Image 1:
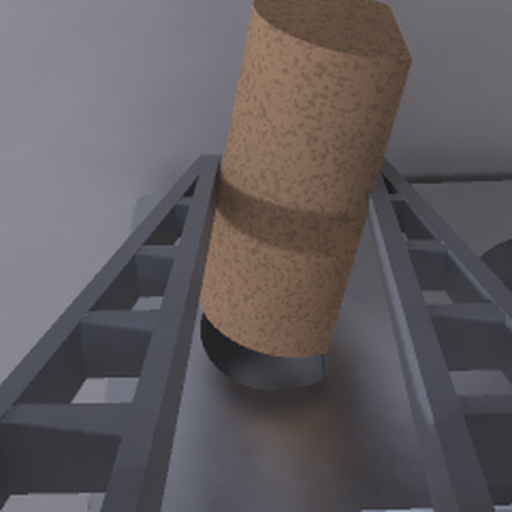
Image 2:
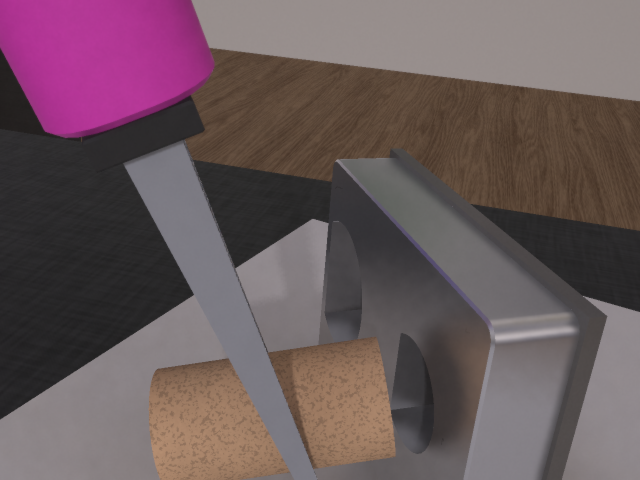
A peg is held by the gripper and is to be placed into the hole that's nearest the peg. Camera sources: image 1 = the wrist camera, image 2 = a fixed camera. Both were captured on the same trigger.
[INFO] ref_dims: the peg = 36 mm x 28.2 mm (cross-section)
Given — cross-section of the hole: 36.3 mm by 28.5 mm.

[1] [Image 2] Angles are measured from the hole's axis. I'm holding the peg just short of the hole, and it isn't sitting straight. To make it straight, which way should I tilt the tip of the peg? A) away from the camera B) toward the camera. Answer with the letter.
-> A
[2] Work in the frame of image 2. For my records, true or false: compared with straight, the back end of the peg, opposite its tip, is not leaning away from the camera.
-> False
